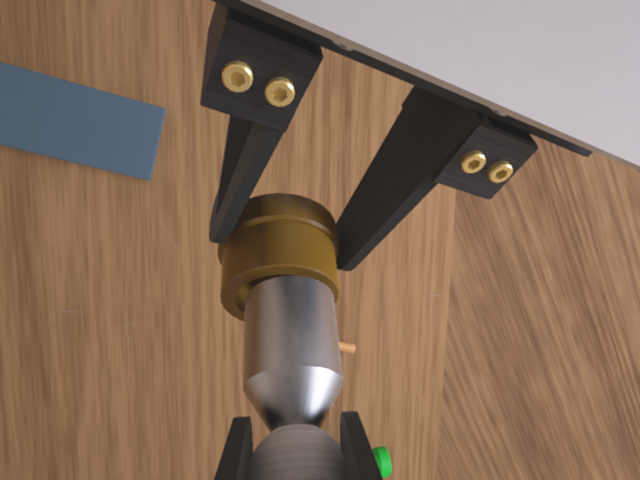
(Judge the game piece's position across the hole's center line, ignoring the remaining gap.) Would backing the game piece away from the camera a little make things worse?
No
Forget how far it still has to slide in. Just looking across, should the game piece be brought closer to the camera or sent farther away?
farther away
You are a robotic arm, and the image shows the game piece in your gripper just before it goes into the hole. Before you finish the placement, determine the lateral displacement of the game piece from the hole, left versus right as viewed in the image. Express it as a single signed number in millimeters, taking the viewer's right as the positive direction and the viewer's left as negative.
+2.4 mm
